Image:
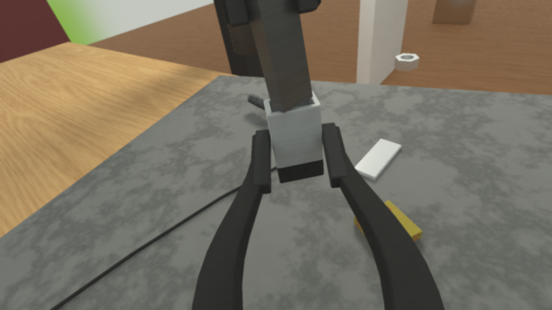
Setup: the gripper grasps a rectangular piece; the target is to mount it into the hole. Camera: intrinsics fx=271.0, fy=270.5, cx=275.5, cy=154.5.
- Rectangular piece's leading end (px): (292, 102)
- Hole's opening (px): (290, 102)
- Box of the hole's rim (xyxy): [268, 92, 314, 112]
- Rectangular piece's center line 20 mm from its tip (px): (283, 57)
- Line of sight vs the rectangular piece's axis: 65°
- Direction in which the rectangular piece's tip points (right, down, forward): [0.22, 0.79, 0.57]
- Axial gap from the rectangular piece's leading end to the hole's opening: 0.8 mm
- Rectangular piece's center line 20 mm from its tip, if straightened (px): (287, 57)
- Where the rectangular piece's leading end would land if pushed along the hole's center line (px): (292, 104)

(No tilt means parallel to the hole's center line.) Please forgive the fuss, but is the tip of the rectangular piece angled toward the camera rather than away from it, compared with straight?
Yes

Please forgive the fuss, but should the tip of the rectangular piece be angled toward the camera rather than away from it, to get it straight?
No

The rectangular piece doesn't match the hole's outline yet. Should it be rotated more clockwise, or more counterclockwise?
It should be rotated more clockwise.

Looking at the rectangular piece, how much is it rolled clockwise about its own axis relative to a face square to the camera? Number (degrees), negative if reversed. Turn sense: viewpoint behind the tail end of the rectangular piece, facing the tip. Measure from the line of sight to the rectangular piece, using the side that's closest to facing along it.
-35
